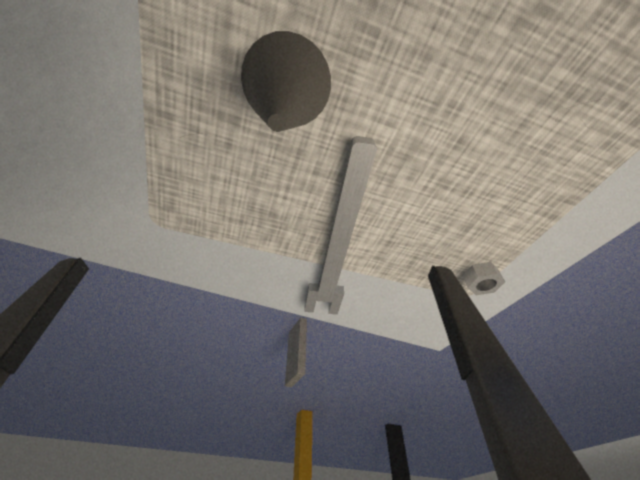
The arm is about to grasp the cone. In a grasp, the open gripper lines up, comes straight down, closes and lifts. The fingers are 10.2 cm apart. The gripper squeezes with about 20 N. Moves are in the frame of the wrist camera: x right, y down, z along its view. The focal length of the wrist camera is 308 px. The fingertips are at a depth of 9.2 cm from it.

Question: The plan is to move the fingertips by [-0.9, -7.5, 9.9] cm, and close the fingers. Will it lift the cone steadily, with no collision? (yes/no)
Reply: no
